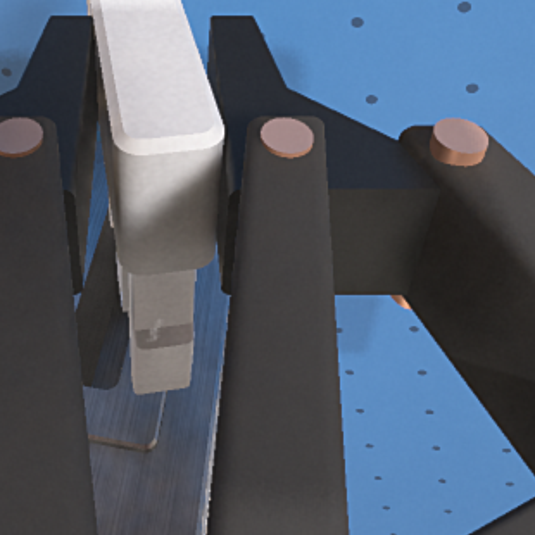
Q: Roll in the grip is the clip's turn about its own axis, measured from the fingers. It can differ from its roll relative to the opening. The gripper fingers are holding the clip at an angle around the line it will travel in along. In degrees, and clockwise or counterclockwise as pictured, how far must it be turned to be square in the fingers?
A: 9 degrees, clockwise
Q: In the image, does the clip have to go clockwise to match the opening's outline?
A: Yes.
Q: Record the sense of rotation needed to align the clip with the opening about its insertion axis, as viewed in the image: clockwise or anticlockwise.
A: clockwise
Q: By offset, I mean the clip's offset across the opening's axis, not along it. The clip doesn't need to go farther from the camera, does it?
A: Yes, it does.
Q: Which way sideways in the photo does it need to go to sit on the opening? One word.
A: left
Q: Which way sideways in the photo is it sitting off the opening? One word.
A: right
